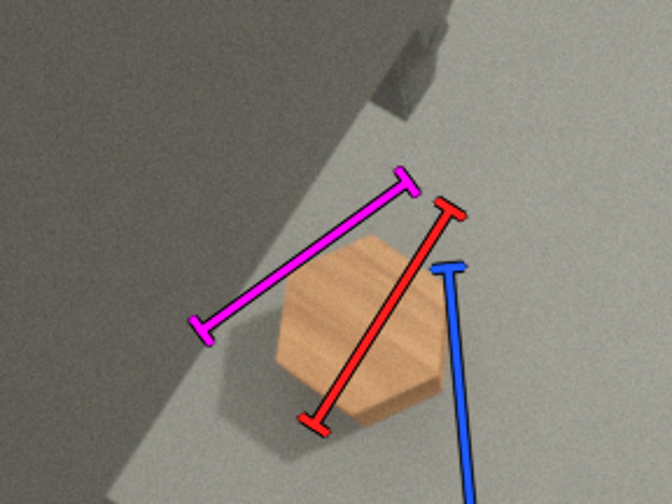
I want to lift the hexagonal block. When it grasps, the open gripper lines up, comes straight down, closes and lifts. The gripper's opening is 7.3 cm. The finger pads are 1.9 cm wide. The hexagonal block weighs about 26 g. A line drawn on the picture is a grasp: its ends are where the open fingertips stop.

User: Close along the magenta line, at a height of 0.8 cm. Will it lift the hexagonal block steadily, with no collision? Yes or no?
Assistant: No
